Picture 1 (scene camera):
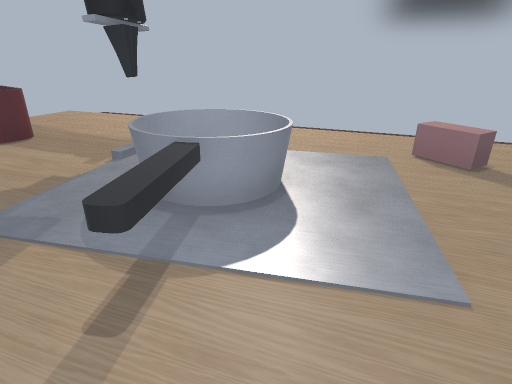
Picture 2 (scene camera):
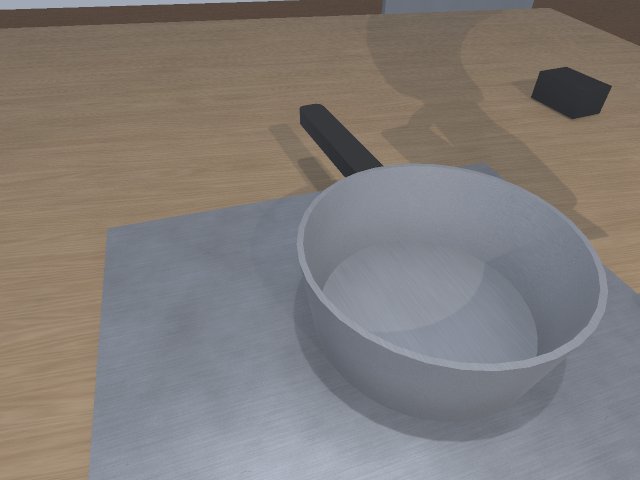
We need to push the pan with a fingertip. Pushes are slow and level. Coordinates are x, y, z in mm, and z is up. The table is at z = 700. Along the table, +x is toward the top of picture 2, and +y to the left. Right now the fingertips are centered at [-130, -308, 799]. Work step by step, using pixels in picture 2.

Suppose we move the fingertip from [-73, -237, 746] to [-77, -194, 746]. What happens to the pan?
Center of mass: [424, 282]
Path: [589, 249] to [520, 253]
Looking along the push, its line passes 1 mm left of the center of mass.
That leaves almost no lever to turn it.
Answer: It slides along with almost no turn.
